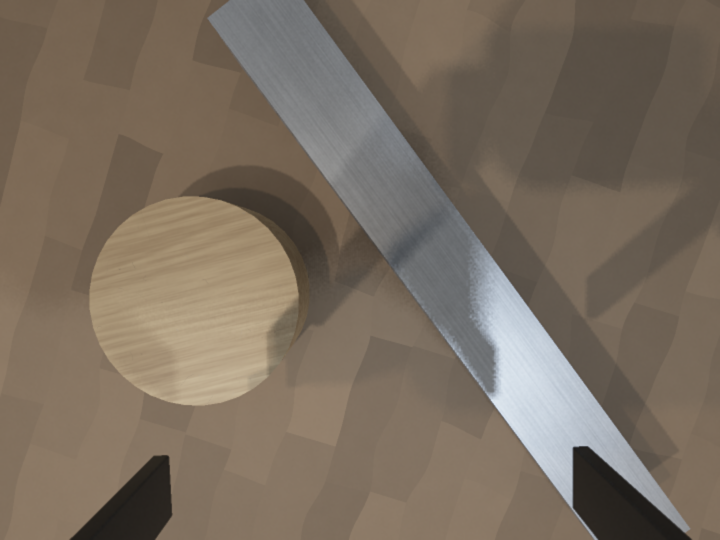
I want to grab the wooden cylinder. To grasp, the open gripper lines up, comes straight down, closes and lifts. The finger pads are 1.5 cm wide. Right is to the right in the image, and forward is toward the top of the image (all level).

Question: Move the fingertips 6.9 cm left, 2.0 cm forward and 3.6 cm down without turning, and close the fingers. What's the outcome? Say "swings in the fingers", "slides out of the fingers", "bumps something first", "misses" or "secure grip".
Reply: misses

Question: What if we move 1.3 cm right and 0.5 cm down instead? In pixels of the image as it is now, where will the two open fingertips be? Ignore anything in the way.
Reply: [236, 473] and [618, 465]

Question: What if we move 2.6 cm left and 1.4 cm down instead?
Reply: [95, 455] and [444, 447]

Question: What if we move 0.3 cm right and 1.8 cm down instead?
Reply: [212, 448] and [550, 441]

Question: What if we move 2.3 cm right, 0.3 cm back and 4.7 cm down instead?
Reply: [301, 417] and [573, 410]
